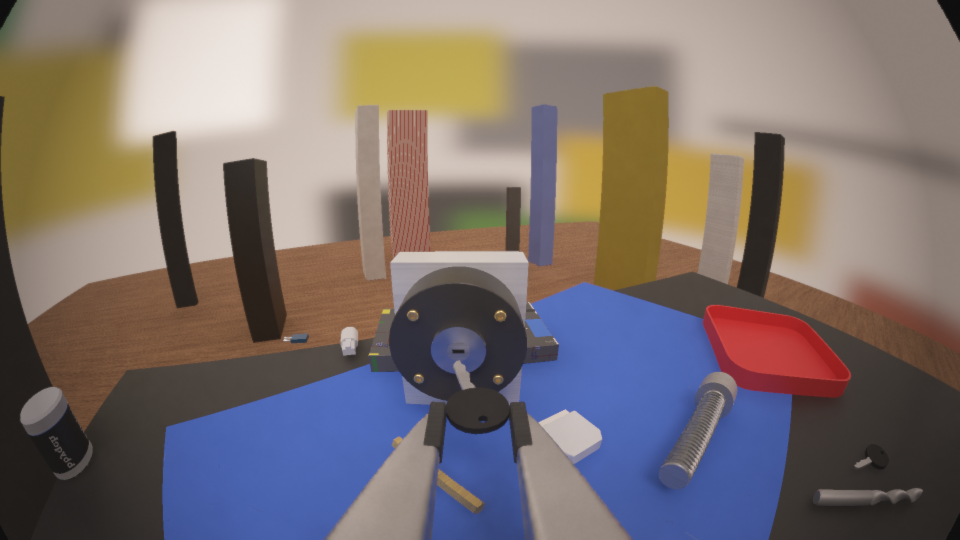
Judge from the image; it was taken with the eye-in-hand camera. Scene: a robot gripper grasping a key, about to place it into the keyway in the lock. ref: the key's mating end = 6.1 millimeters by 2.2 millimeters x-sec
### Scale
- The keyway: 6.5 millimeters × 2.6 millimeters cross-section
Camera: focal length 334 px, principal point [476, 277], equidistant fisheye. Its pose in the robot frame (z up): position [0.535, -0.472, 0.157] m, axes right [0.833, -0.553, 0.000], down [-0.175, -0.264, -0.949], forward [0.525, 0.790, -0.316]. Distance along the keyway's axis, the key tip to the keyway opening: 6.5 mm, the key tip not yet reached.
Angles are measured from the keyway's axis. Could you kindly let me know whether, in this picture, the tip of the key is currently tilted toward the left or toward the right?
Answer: The tip is tilted toward the left.
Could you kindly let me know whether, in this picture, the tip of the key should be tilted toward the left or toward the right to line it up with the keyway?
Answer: The tip should be tilted toward the right.
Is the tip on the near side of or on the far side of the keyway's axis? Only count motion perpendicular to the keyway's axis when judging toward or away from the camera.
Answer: Far side
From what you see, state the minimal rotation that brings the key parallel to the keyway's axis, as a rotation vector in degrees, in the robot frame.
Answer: [-1, 0, -15]
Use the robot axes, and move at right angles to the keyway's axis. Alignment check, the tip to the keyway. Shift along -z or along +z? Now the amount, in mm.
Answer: 2.8 mm +z
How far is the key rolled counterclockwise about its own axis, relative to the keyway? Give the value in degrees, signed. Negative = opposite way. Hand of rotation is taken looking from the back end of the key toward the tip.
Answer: 0
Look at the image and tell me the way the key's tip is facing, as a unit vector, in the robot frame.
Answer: [0.31, 0.95, 0.01]
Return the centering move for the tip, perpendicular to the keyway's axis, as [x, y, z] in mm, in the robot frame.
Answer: [-0.1, 0.1, 2.8]
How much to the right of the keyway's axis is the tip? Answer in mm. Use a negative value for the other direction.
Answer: 0.4
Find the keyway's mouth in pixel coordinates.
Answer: [458, 351]
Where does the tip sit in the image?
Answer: [458, 362]
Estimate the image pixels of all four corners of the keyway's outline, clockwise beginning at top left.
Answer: [452, 349], [464, 349], [464, 353], [452, 353]
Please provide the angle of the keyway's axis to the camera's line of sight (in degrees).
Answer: 31
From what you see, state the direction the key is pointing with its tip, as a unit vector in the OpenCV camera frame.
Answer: [-0.27, -0.32, 0.91]
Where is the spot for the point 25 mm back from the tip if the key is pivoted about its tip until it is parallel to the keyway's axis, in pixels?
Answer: [455, 392]
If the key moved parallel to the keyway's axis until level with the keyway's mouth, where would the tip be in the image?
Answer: [458, 356]
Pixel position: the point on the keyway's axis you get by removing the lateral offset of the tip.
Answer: [457, 357]
